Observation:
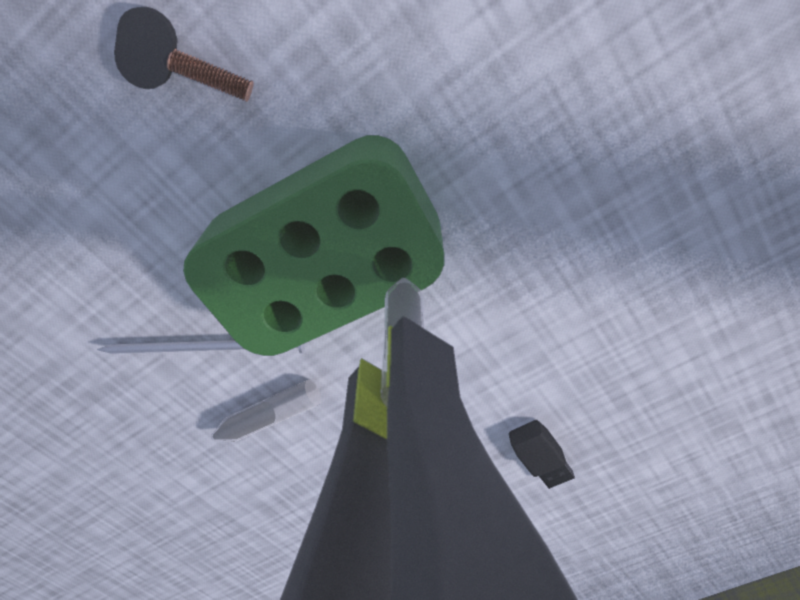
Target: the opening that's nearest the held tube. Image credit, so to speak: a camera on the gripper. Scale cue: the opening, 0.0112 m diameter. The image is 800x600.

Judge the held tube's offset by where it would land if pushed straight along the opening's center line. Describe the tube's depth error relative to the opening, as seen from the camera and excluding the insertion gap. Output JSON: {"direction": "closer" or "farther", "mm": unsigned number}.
{"direction": "farther", "mm": 3.7}

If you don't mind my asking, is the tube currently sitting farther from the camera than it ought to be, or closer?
farther

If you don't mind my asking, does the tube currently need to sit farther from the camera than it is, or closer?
closer

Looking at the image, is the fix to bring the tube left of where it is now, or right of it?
The fix is to bring it left.
